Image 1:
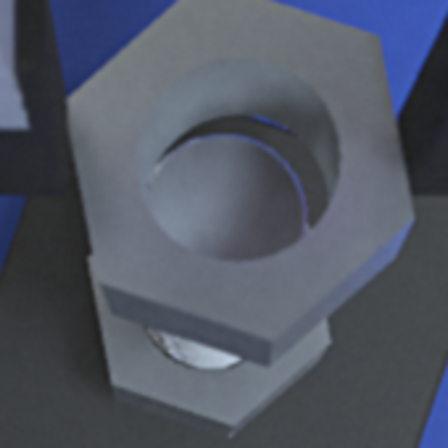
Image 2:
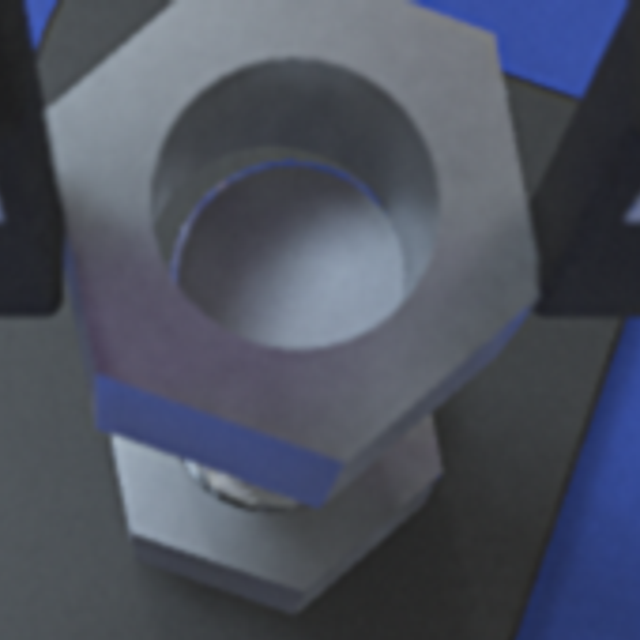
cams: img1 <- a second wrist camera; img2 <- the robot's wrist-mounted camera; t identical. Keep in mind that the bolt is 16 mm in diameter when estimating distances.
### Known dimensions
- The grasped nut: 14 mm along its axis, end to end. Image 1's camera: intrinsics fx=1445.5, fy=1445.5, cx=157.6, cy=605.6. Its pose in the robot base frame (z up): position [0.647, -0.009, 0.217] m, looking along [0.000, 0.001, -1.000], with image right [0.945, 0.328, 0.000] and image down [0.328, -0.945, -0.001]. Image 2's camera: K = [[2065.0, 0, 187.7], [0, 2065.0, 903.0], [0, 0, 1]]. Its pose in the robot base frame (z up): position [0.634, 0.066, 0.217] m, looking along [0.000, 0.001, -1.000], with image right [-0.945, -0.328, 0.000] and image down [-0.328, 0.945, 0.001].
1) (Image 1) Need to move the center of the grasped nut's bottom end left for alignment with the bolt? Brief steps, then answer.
Leading end at (237, 206), bolt at (223, 217)
Gap along the axis ≈ 1.9 mm
Pushed straight on, it lands at (235, 212)
Its miss has a component of 11.5 px right
Scale that way ≈ 11.03 px/mm
Offset = 11.5 / 11.03 = 1.0 mm
Final answer: Yes
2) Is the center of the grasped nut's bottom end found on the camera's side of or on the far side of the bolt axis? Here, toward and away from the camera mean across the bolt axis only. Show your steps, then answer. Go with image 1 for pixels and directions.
Image 1: leading end at (237, 206), bolt at (223, 217)
Image 2: leading end at (274, 277), bolt at (290, 279)
Let g be the gap along the axis, d the offset away from image 1's camera, and s the offset to the right in image 1
s ≈ 1.0 mm
In image 1 it looks 1.1 mm out along the axis: 0.26 g + 0.96 d - 0.01 s = 1.1
In image 2 it looks 0.0 mm out along the axis: 0.29 g - 0.96 d + 0.02 s = 0.0
Solving: g = 2.0 mm, d = 0.6 mm
Final answer: Far side
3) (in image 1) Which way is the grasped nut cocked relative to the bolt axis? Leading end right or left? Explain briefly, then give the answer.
Leading end at (237, 206)
10 mm back along its center line: (237, 172)
If it were straight, that would be at (243, 172)
The difference has a component of 5.6 px left
At about 12.13 px/mm, that's 5.6 / 12.13 = 0.5 mm
Its rear end leans asin(0.5 / 10) = 3° that way, so its leading end points right
Final answer: Right
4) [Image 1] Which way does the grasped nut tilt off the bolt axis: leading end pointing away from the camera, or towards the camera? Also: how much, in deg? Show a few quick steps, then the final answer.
If it were straight, the grasped nut would be seen about 16° from end-on
It's seen about 15° from end-on
Its rear end leans 16 - 15 = 1° towards the camera, so its leading end points away from the camera
Final answer: Away, 1°
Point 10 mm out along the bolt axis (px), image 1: (228, 184)
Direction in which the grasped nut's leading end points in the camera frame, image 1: [0.05, 0.00, 1.00]
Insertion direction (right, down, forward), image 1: [0.00, 0.00, 1.00]
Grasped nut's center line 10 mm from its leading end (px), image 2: (289, 224)
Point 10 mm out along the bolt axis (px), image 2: (299, 227)
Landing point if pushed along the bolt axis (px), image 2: (272, 286)
